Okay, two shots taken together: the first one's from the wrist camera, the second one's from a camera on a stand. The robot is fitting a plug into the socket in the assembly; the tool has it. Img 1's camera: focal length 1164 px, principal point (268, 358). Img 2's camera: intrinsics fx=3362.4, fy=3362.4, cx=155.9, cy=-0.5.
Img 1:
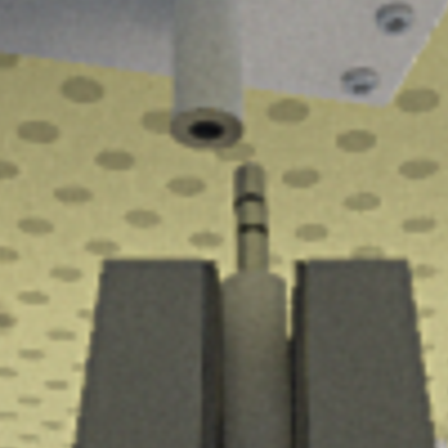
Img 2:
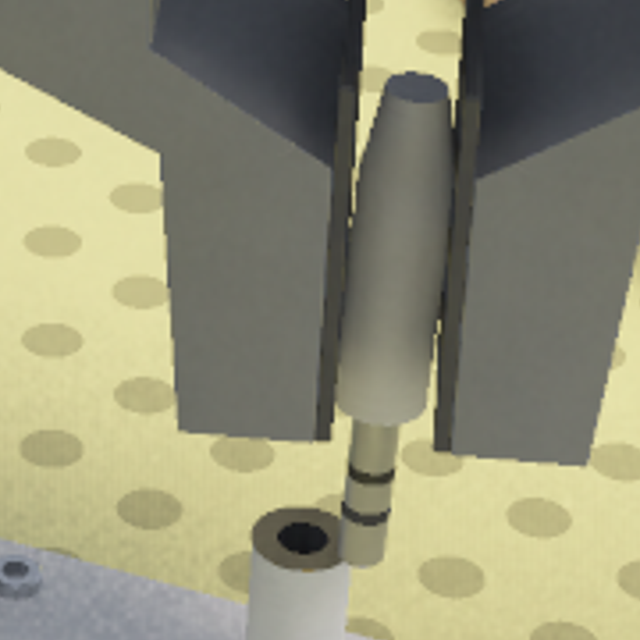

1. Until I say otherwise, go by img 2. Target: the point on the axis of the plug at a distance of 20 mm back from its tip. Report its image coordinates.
(388, 327)
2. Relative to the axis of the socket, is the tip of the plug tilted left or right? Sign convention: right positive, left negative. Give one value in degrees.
-1.3
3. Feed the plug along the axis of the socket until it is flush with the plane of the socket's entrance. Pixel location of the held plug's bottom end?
(357, 580)
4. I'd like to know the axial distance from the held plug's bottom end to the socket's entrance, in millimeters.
2
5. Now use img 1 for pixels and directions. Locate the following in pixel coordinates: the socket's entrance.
(207, 129)
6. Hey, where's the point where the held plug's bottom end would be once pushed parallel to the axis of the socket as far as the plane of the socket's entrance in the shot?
(249, 151)
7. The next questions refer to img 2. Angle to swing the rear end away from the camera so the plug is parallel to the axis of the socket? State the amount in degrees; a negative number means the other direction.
-1.3
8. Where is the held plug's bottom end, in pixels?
(359, 558)
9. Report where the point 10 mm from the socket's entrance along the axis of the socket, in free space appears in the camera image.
(312, 428)
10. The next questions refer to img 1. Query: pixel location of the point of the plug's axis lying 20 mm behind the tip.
(255, 339)
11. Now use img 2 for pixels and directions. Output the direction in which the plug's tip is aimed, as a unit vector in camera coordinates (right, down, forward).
[-0.07, 0.89, 0.46]
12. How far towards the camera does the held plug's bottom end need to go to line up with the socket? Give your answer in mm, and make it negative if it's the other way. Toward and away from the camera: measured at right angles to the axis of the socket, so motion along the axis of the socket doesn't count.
-4
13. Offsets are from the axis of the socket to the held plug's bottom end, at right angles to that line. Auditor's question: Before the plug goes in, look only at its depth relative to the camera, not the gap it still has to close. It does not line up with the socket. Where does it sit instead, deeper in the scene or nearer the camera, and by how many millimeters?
Nearer the camera, 4 mm
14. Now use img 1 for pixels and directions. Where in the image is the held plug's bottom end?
(249, 168)
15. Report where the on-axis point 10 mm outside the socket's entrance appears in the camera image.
(206, 214)
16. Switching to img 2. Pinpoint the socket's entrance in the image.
(303, 538)
